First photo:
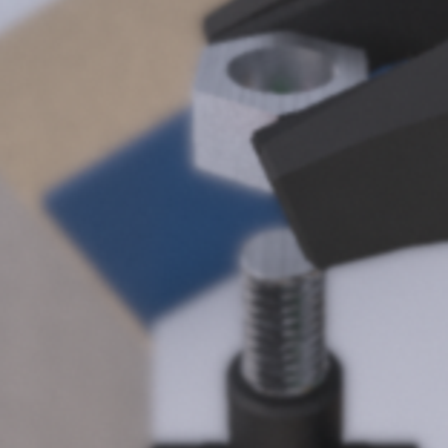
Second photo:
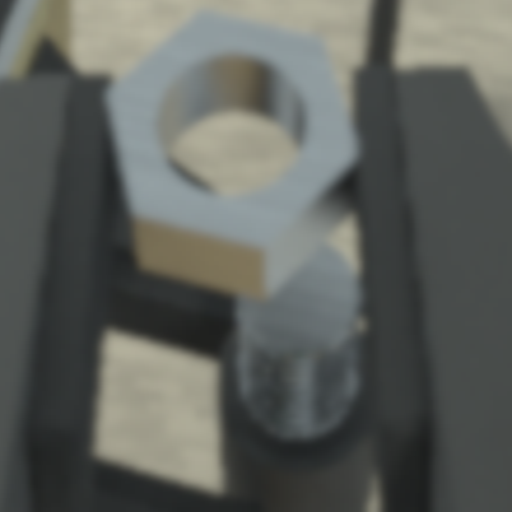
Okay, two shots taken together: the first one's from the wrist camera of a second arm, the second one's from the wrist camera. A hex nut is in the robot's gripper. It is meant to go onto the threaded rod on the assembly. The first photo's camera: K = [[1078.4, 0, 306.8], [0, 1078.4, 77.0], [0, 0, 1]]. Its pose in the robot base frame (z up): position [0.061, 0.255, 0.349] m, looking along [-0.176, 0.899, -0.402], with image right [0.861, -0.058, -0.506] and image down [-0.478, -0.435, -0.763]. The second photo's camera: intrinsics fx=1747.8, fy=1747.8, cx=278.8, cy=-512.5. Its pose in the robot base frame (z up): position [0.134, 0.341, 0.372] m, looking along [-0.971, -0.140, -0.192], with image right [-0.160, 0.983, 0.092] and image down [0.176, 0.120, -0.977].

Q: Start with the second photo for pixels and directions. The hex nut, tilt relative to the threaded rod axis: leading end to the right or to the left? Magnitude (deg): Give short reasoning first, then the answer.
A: Leading end at (234, 179)
10 mm back along its center line: (230, 93)
If it were straight, that would be at (231, 89)
The difference has a component of 0.9 px to the left
At about 18.22 px/mm, that's 0.9 / 18.22 = 0.0 mm
Its back end leans asin(0.0 / 10) = 0° that way
Answer: 0°

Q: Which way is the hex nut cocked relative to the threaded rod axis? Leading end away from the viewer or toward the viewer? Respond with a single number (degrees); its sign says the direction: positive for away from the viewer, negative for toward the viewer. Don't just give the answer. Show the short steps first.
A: If it were straight, the hex nut would be seen about 27° from end-on
It's seen about 26° from end-on
Its back end leans 27 - 26 = 1° toward the viewer, so its leading end points away from the viewer
Answer: 1

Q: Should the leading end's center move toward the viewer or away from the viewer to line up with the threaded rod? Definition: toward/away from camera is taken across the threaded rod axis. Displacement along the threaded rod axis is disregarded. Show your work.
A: The second photo: leading end at (234, 179), threaded rod at (299, 293)
The first photo: leading end at (280, 147), threaded rod at (283, 251)
Let g be the gap along the axis, d the offset away from the second photo's camera, and s the offset to the right in the second photo
s ≈ -3.9 mm
In the second photo it looks 6.0 mm out along the axis: 0.41 g + 0.91 d + 0.04 s = 6.0
In the first photo it looks 8.0 mm out along the axis: 0.82 g - 0.13 d + 0.56 s = 8.0
Solving: g = 12.6 mm, d = 1.1 mm
Answer: Toward
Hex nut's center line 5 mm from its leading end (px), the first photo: (281, 90)
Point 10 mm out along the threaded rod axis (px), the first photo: (282, 151)
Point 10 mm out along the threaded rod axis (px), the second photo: (300, 217)
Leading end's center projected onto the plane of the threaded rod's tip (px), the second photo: (237, 277)
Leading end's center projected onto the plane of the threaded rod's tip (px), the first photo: (282, 279)
